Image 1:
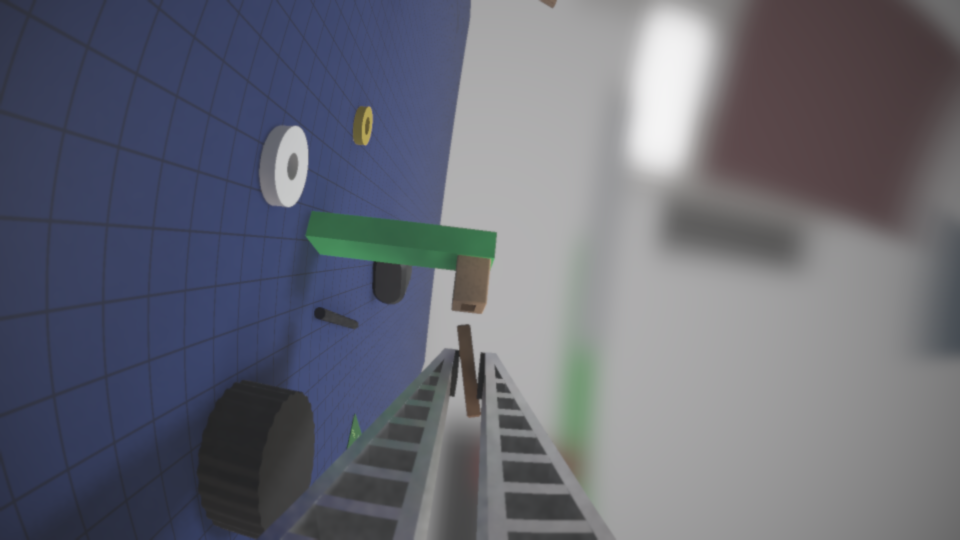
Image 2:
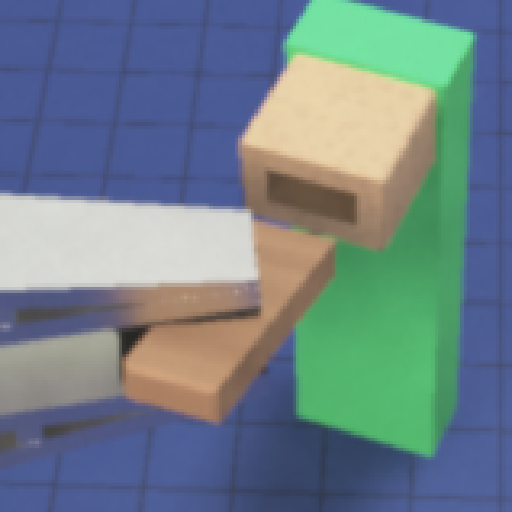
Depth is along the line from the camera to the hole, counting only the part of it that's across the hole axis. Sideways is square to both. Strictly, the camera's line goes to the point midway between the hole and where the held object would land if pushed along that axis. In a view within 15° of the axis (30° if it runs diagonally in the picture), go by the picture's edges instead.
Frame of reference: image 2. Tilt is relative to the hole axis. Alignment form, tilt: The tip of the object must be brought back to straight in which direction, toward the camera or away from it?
The tip must be brought back 11° toward the camera.

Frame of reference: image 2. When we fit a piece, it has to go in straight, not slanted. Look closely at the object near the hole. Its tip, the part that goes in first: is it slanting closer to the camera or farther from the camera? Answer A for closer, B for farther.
B

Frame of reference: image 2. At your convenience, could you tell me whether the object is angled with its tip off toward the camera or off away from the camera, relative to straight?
Away

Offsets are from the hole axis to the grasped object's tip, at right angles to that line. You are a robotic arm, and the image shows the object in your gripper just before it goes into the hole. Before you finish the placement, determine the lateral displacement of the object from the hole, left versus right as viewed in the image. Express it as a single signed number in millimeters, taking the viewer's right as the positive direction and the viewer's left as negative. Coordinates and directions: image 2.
+0.9 mm

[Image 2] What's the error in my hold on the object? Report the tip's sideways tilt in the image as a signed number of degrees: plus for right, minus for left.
5°

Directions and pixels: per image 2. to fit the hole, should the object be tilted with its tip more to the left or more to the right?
left

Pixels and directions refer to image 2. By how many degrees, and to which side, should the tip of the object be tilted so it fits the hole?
5° to the left
